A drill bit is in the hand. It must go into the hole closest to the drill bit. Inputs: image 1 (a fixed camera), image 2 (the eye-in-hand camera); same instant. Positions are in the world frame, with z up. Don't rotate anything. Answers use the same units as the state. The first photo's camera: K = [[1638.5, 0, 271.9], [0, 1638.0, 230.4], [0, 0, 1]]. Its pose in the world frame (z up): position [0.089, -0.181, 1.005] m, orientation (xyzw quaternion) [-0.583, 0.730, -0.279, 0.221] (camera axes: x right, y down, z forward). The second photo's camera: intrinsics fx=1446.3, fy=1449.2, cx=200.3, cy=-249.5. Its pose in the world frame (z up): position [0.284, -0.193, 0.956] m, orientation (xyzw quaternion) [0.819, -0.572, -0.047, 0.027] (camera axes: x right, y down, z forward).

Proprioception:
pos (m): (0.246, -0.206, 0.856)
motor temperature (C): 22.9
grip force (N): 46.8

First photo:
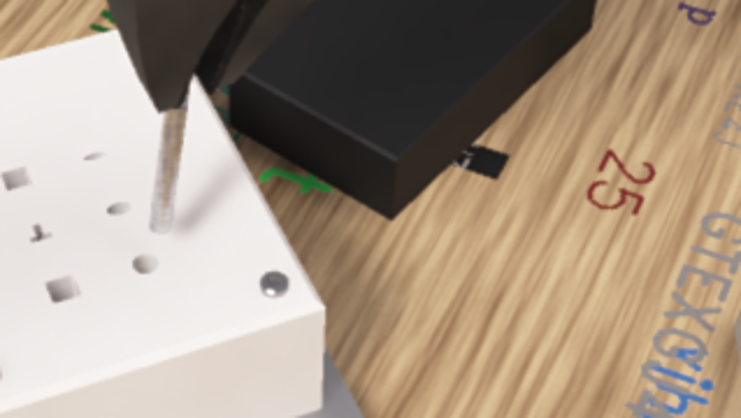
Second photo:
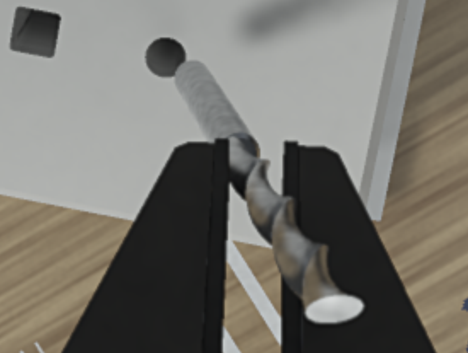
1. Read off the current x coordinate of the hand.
0.246 m
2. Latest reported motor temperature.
22.9 C
